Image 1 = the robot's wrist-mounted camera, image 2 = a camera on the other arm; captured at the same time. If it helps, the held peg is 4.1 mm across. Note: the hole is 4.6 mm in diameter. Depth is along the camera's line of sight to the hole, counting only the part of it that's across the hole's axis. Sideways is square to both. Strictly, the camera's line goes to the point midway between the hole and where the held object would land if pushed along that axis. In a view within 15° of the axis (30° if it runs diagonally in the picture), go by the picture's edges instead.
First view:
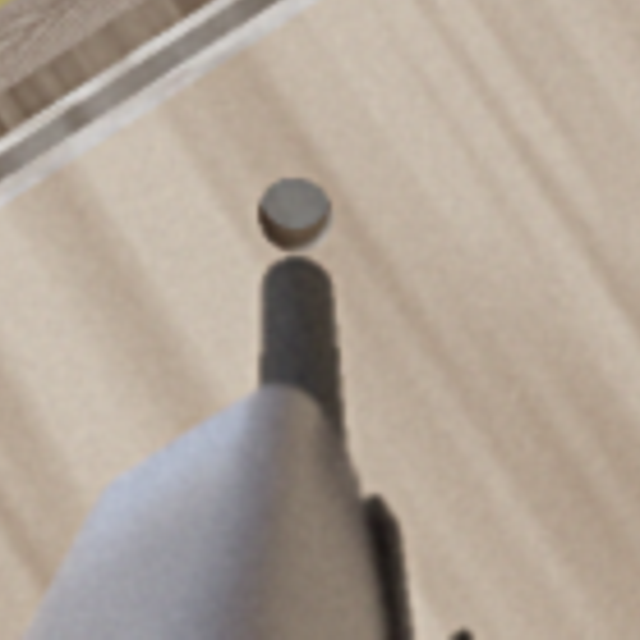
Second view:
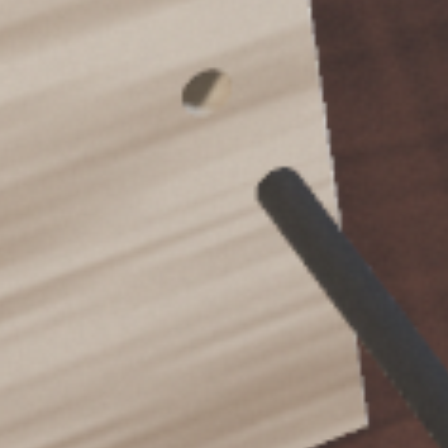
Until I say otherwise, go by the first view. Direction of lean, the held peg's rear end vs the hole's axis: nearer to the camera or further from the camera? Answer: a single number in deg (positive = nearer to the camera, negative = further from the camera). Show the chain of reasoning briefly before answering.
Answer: If it were straight, the held peg would be seen about 18° from end-on
It's seen about 17° from end-on
Its rear end leans 18 - 17 = 1° nearer to the camera, so its tip points further from the camera
Answer: 1
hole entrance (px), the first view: x=295, y=215
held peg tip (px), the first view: x=297, y=293
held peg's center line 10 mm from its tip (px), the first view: x=299, y=355
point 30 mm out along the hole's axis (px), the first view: x=301, y=392
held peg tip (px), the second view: x=278, y=188
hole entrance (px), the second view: x=206, y=92
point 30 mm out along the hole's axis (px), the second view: x=354, y=290
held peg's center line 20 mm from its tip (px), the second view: x=382, y=326
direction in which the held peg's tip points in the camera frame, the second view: [-0.45, -0.61, 0.65]
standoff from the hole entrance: 15.0 mm
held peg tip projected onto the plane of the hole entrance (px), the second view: x=207, y=92
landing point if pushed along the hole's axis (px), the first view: x=294, y=214

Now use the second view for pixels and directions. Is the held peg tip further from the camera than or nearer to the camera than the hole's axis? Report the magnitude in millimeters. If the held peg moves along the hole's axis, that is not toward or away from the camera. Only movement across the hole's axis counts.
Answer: 0.0 mm
